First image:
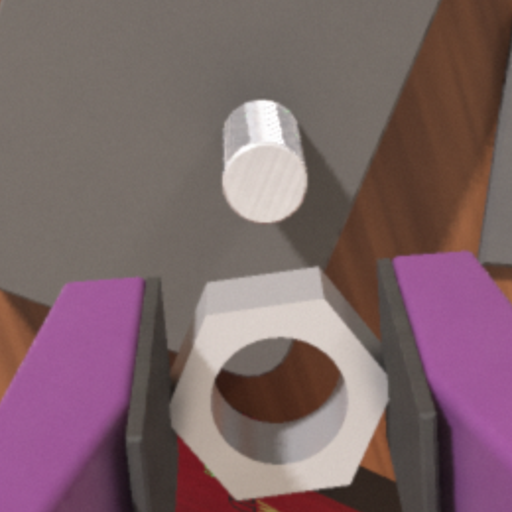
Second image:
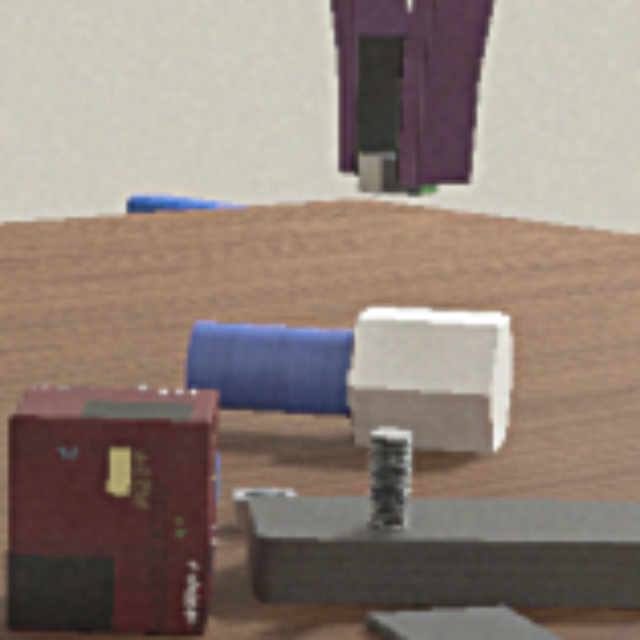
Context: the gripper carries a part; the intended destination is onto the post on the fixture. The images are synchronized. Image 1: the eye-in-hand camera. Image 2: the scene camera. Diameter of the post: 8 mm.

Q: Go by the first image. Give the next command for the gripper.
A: It's lined up and straight, so push it straight on.
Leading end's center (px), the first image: (276, 363)
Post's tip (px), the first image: (265, 184)
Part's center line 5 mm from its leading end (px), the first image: (278, 391)
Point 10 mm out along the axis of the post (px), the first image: (267, 215)
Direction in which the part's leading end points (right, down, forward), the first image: [-0.04, -0.36, 0.93]
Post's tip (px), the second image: (391, 432)
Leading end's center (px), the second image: (397, 192)
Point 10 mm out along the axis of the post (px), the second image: (392, 379)
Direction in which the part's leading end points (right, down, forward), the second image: [-0.04, 0.99, 0.16]
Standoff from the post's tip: 44.6 mm
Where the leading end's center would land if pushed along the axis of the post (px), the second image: (389, 432)
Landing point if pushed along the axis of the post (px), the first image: (262, 186)
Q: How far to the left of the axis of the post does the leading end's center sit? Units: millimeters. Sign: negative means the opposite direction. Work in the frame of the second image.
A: 0.3
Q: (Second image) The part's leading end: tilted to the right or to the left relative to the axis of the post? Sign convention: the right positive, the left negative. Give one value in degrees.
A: 0
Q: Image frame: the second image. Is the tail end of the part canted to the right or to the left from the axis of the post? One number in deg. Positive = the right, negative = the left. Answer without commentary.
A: 0
